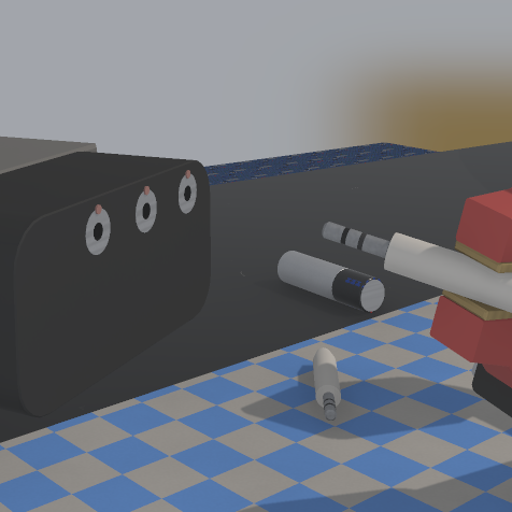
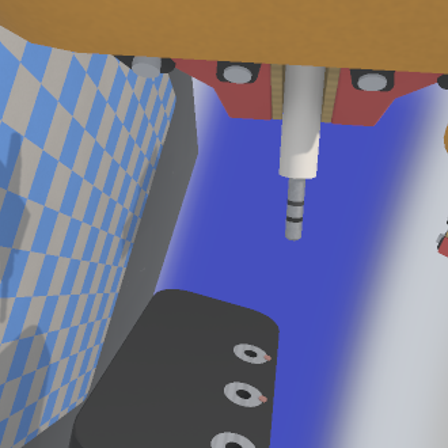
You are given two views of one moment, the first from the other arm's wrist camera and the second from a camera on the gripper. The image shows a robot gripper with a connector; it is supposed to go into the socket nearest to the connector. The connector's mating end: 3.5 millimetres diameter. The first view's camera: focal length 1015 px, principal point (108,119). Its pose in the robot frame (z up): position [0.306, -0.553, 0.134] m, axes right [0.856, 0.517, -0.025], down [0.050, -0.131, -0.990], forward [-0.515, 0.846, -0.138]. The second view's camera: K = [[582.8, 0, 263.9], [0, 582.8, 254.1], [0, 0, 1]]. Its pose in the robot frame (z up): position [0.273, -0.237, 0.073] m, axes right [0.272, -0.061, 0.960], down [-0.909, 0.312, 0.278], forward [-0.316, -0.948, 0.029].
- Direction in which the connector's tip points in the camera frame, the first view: [-0.85, -0.26, 0.45]
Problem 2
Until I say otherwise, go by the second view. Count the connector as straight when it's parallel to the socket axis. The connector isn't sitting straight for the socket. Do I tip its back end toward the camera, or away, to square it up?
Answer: Away
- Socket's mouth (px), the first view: (146,211)
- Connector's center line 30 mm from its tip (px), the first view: (472,278)
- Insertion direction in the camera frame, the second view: [-0.27, 0.91, 0.32]
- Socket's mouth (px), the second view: (243,394)
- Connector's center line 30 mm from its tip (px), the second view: (303,95)
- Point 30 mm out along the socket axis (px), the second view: (278,282)
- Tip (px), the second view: (292,238)
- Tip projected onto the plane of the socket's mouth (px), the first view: (148,209)
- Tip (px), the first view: (324,228)
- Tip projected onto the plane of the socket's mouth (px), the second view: (243,397)
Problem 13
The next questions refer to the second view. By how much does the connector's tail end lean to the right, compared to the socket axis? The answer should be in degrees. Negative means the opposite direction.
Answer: -12.6
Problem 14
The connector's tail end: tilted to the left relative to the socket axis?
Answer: Yes
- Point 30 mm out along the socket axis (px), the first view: (271,224)
